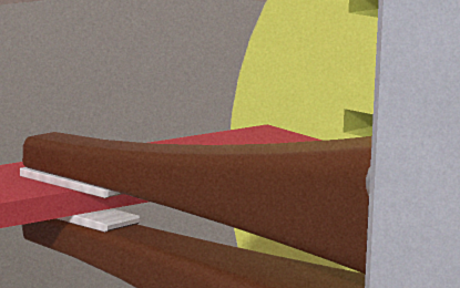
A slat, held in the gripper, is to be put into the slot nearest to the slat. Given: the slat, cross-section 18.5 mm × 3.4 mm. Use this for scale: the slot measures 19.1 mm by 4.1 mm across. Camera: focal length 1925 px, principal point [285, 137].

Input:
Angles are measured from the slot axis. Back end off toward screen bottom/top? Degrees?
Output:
Toward screen top, 2°
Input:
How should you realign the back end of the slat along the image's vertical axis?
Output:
Tilt it down
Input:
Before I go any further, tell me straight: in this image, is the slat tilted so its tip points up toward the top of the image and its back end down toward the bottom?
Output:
No
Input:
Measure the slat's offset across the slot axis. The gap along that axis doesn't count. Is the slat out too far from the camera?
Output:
Yes
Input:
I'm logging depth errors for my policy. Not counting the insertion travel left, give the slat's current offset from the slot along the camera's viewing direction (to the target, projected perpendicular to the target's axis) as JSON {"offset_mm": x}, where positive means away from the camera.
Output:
{"offset_mm": 1.6}
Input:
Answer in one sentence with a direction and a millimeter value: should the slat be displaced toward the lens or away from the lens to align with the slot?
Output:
It should be displaced 1.6 mm toward the lens.
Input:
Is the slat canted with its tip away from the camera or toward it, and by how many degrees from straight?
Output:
Tip toward the camera, 10°
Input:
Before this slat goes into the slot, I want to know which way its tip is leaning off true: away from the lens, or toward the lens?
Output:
Toward the lens
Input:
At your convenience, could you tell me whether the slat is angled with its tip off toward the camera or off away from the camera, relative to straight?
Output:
Toward
